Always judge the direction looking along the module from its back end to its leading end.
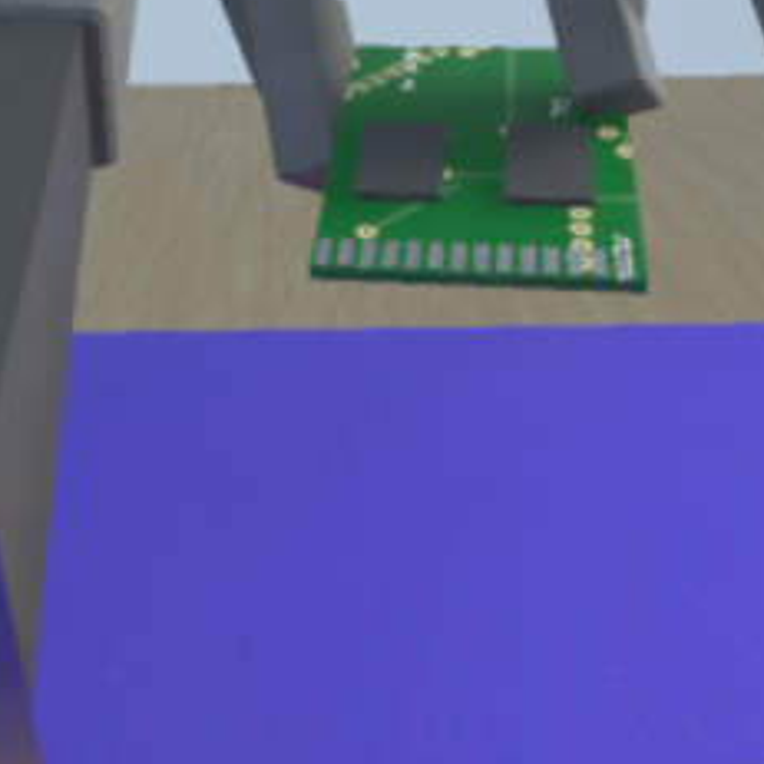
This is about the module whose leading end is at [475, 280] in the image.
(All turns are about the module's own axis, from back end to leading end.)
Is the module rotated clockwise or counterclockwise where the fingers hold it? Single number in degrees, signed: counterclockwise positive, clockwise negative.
20
